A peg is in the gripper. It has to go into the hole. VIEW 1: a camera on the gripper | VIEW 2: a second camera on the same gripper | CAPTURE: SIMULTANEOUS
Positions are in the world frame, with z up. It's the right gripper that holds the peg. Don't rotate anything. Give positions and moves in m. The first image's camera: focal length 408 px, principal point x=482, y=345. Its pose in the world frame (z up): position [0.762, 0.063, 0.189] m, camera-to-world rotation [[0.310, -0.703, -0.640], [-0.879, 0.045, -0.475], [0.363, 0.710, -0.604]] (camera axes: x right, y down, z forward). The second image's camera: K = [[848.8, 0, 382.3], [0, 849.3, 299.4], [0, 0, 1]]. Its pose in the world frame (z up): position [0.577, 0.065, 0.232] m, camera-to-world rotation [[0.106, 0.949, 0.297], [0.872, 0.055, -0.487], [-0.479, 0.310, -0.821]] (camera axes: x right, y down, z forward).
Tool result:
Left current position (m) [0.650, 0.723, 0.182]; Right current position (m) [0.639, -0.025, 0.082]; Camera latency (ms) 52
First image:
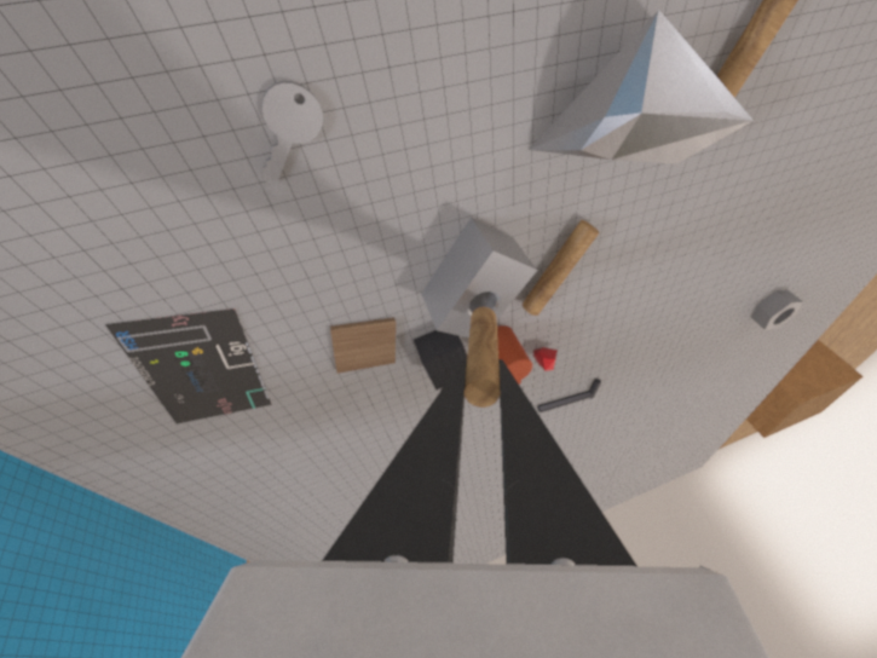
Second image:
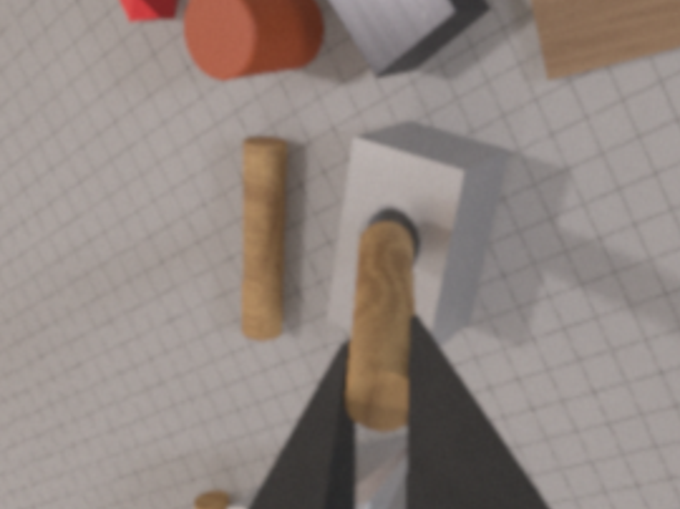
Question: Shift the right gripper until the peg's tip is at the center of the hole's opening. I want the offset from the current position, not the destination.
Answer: [0.001, -0.004, -0.010]

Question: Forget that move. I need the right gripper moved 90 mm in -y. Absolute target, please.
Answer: [0.639, -0.115, 0.082]
